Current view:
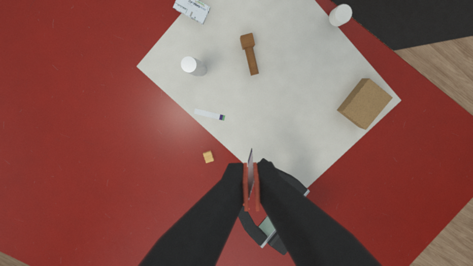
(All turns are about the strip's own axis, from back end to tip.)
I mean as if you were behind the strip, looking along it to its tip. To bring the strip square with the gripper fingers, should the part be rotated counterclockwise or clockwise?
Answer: Counterclockwise
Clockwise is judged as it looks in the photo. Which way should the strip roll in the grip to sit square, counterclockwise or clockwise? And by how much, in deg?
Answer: Counterclockwise, 18°
